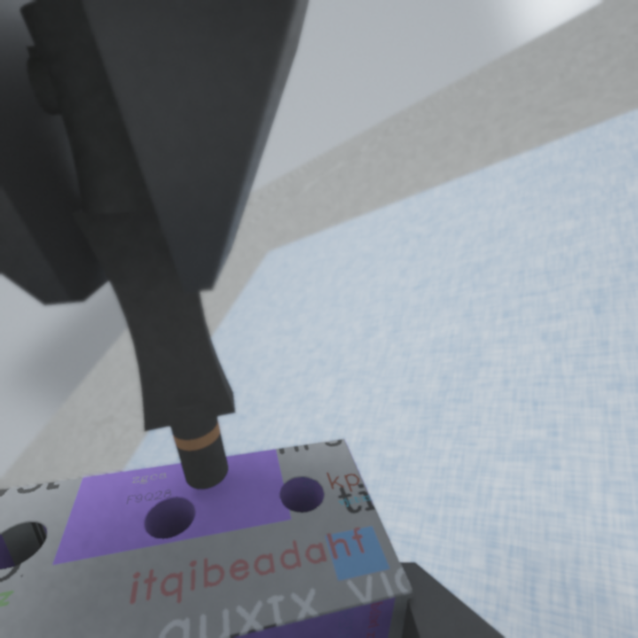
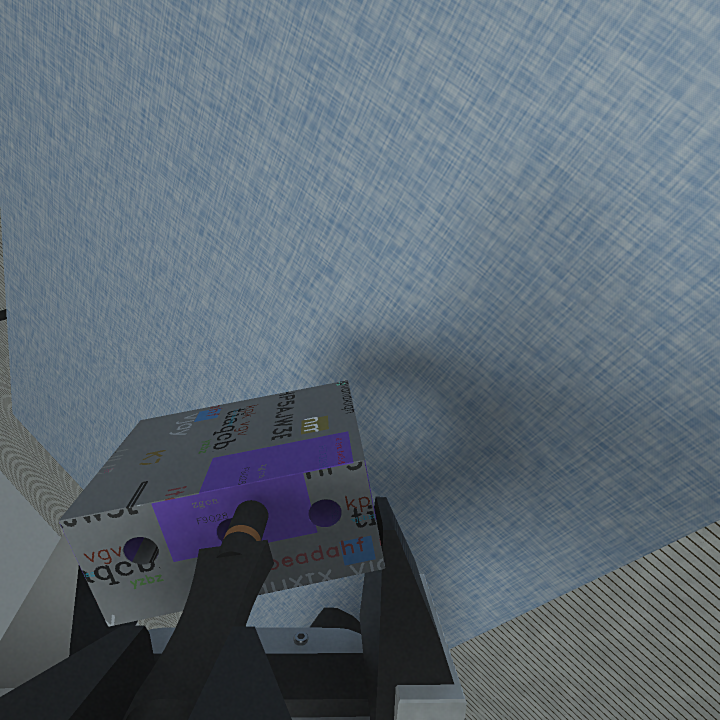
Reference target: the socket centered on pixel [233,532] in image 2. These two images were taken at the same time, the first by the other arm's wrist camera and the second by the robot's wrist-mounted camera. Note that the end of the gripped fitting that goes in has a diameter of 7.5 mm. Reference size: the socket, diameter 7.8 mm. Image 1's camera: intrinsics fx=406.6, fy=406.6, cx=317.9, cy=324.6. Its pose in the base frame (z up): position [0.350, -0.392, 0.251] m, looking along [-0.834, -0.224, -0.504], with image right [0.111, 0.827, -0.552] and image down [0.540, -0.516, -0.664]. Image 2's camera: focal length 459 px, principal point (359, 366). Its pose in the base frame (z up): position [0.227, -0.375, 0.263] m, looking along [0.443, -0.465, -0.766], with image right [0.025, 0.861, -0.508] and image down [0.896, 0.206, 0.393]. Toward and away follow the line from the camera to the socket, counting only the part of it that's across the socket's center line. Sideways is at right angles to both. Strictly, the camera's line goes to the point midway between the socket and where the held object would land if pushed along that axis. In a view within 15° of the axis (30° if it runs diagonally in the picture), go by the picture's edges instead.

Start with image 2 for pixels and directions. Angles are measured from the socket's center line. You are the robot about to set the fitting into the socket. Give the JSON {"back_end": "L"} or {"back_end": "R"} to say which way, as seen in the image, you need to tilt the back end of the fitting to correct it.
{"back_end": "R"}
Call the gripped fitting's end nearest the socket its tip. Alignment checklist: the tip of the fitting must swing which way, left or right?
left
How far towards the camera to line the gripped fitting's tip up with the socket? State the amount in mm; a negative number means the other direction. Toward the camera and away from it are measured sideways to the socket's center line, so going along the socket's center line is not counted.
-7.7
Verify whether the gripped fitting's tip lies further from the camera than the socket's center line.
no
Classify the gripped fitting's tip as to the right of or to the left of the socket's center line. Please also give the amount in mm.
3.2 mm right
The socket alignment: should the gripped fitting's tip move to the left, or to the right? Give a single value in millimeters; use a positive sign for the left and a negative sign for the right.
3.2
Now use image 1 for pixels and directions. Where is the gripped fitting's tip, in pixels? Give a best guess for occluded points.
(207, 473)
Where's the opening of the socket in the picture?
(170, 516)
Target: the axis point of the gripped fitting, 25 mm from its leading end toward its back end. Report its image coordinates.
(175, 349)
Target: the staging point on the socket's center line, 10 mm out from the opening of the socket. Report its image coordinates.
(162, 470)
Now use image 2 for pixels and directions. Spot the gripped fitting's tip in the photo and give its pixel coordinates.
(252, 513)
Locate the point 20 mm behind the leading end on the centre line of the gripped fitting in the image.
(228, 580)
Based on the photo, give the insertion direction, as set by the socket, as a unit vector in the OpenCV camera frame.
[-0.10, -0.32, 0.94]
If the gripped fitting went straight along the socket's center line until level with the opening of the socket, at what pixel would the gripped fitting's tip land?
(253, 507)
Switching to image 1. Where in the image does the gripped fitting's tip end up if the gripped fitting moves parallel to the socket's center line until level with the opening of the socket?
(208, 483)
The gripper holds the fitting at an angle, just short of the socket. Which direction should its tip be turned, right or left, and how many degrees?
Left, 6 degrees
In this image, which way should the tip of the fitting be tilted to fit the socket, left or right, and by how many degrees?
Left, 6 degrees
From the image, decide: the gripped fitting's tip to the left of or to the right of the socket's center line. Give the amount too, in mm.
6.8 mm right
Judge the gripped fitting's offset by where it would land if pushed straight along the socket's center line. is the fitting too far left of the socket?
no
